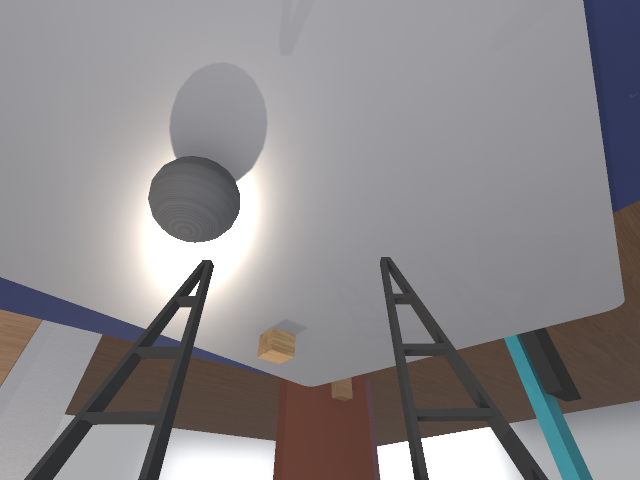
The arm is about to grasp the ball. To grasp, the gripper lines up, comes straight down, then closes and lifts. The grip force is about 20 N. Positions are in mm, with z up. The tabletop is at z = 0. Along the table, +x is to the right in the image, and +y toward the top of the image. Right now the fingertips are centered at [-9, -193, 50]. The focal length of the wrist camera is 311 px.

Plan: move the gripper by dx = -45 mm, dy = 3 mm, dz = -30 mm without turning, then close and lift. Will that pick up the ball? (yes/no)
yes

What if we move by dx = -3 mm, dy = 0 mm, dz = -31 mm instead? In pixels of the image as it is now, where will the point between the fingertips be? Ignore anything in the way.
[292, 205]

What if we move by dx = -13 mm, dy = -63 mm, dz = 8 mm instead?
[277, 349]

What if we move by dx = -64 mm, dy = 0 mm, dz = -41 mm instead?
[161, 190]

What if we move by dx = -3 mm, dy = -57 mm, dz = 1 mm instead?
[296, 330]
